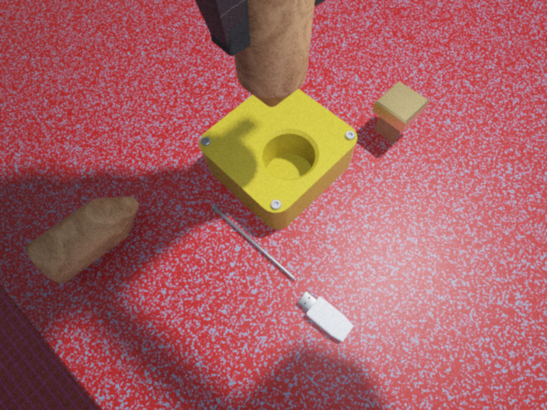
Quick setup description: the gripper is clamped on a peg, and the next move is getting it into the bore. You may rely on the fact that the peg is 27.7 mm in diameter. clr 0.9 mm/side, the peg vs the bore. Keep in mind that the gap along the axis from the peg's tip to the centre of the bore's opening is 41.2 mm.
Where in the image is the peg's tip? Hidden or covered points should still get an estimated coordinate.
(271, 101)

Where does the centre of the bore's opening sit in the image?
(288, 153)

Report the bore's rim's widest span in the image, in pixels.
54 px

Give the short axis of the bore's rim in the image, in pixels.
45 px

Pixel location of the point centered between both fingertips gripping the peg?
(273, 18)

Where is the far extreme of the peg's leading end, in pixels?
(271, 96)

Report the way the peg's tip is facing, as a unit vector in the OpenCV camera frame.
[0.00, 0.45, 0.89]

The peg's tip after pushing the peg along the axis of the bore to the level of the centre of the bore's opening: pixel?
(275, 153)

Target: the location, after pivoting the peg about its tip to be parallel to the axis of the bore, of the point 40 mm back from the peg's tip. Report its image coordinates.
(264, 18)

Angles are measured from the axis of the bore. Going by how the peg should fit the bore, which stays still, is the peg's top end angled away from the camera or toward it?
The top end is angled 3 degrees away from the camera.

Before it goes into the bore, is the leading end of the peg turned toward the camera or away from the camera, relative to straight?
toward
